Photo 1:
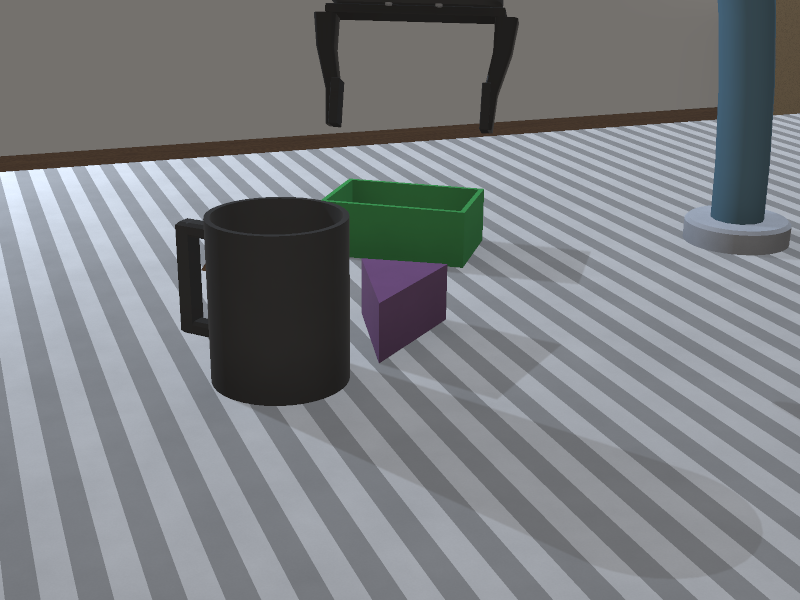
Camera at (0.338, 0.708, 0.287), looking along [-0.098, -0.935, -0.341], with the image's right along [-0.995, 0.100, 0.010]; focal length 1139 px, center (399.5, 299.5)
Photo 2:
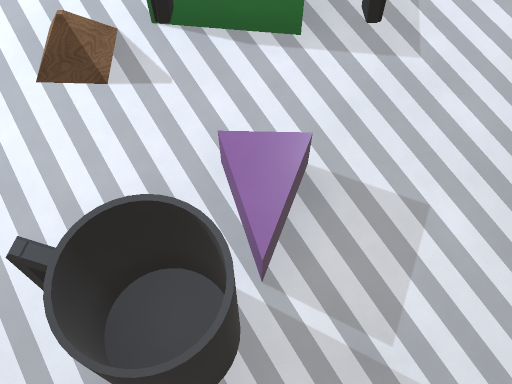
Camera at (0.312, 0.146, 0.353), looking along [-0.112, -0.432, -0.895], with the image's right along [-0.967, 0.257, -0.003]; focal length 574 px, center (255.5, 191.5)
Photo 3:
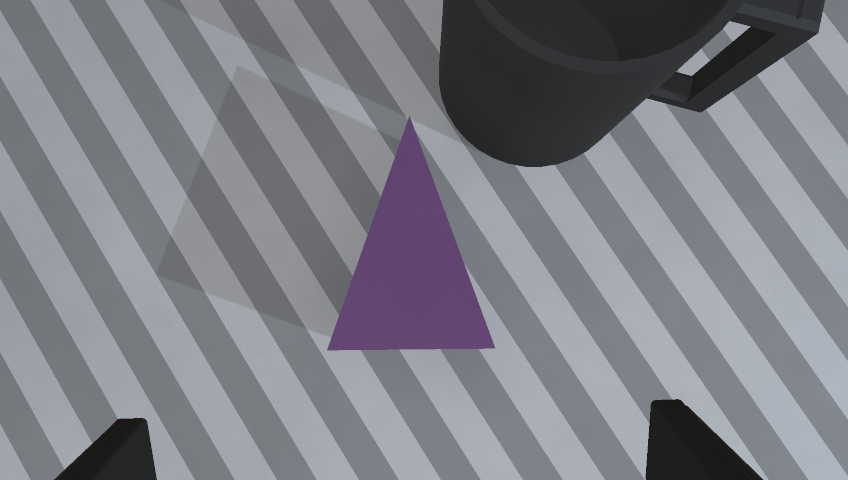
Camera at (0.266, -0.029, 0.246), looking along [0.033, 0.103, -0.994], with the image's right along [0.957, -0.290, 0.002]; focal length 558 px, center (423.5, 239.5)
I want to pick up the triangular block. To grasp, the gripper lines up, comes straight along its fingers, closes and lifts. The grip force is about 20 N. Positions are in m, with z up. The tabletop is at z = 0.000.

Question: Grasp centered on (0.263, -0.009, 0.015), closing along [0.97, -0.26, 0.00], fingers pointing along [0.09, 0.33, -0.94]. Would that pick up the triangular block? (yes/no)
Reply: yes

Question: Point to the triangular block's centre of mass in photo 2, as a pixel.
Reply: (264, 186)
